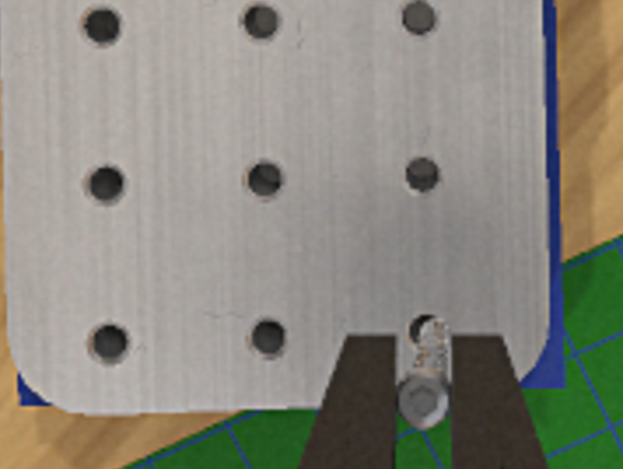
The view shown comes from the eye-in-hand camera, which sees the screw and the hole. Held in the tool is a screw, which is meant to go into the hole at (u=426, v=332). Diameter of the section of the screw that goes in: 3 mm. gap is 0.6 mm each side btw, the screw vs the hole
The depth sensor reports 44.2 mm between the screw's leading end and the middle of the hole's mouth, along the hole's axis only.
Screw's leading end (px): x=435, y=333
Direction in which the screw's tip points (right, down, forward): [0.00, -0.02, 1.00]
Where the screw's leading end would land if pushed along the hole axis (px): x=433, y=255

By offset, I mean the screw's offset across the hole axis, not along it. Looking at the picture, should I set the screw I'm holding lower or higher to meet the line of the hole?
lower

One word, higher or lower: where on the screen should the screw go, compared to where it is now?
lower

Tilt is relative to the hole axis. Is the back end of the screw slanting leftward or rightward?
It slants leftward.

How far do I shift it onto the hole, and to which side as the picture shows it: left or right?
1 mm to the left
